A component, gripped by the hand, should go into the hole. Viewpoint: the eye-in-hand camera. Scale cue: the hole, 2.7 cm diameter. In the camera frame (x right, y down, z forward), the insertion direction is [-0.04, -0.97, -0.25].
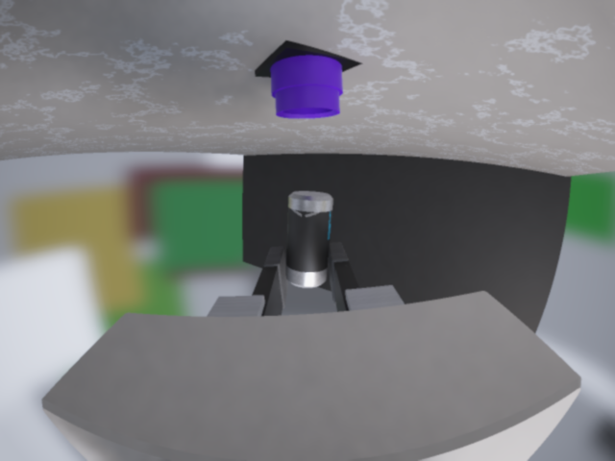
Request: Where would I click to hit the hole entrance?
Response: (307, 113)
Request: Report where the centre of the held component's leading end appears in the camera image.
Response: (311, 193)
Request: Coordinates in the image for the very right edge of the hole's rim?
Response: (333, 113)
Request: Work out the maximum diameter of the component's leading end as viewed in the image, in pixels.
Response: 37
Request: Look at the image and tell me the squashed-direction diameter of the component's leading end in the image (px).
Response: 5
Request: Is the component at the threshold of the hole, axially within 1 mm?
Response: No
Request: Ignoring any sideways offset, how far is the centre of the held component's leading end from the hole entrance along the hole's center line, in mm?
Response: 42.9 mm
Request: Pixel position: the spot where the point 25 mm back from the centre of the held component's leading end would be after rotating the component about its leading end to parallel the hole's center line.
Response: (312, 238)
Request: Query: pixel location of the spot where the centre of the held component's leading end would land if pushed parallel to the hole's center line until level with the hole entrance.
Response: (308, 113)
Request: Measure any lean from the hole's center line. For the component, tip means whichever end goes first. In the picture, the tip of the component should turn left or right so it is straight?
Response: left
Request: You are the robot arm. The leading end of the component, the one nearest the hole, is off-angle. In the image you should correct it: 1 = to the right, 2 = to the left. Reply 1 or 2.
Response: 2
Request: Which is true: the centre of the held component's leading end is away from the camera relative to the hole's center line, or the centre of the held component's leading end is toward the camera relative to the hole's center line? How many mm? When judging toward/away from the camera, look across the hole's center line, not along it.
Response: Hard to tell from this view: probably between 6.0 mm toward and 7.0 mm away. I'd look again from closer, or from another side.
